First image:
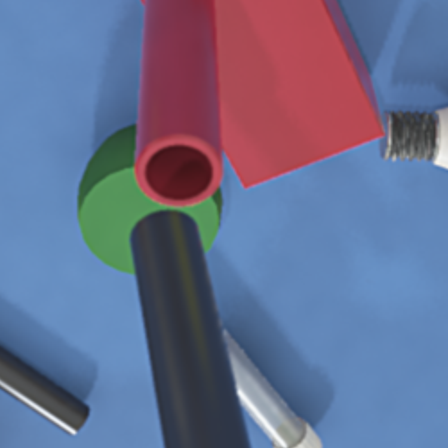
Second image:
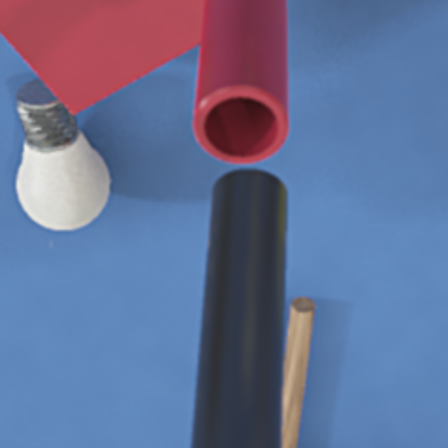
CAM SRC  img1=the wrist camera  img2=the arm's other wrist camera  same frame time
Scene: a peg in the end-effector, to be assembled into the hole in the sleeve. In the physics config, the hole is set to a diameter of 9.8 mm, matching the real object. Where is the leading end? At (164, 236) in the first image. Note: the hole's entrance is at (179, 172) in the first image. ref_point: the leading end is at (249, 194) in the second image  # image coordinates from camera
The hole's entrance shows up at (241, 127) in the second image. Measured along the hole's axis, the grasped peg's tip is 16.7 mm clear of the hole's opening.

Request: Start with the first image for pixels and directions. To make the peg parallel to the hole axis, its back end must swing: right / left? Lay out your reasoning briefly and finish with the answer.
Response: Leading end at (164, 236)
30 mm back along its center line: (200, 413)
If it were straight, that would be at (161, 407)
The difference has a component of 39.8 px right
At about 9.16 px/mm, that's 39.8 / 9.16 = 4.3 mm
Its back end leans asin(4.3 / 30) = 8° that way, so its leading end points left
Answer: Left

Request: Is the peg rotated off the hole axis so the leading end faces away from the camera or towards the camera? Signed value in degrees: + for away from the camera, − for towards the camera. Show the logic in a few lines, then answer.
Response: If it were straight, the peg would be seen about 38° from end-on
It's seen about 41° from end-on
Its back end leans 41 - 38 = 3° away from the camera, so its leading end points towards the camera
Answer: -3

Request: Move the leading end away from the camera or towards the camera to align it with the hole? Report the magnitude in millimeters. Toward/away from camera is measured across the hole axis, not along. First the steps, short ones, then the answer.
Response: The first image: leading end at (164, 236), hole at (179, 172)
The second image: leading end at (249, 194), hole at (241, 127)
Let g be the gap along the axis, d the offset away from the first image's camera, and s the offset to the right in the first image
s ≈ -1.8 mm
In the first image it looks 8.3 mm out along the axis: 0.58 g + 0.82 d + 0.01 s = 8.3
In the second image it looks 1.4 mm across the axis (right is positive): -0.99 d + 0.16 s = 1.4
Solving: g = 16.8 mm, d = -1.7 mm
Answer: Away, 1.7 mm
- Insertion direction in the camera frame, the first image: [-0.06, -0.54, 0.84]
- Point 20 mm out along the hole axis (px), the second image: (237, 225)
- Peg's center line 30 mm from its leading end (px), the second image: (238, 408)
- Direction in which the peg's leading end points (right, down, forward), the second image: [0.05, -0.70, 0.71]
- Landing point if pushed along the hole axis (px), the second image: (252, 114)
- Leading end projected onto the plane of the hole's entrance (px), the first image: (166, 163)
